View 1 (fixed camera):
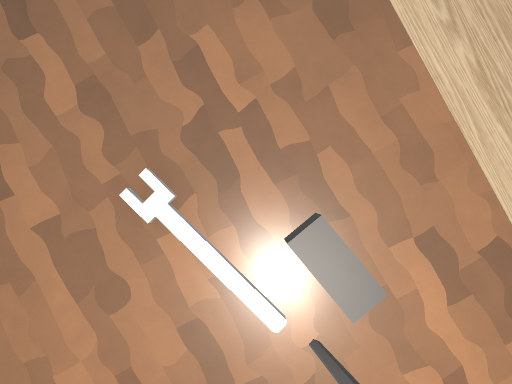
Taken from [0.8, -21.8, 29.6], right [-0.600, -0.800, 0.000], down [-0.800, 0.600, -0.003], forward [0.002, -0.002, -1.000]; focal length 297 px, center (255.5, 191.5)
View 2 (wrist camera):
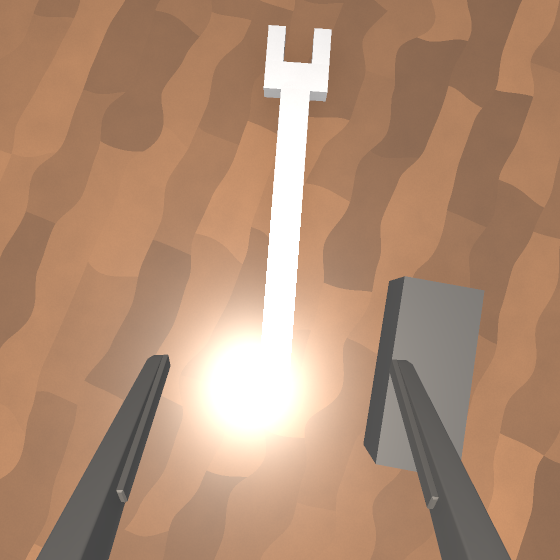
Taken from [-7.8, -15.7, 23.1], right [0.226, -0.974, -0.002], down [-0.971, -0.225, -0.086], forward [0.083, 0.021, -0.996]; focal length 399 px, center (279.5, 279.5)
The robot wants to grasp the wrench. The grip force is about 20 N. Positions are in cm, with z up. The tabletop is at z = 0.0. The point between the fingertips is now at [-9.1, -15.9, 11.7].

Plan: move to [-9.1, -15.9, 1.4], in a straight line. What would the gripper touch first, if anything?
Nothing

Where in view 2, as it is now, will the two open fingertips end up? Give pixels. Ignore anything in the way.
[222, 338] and [338, 340]
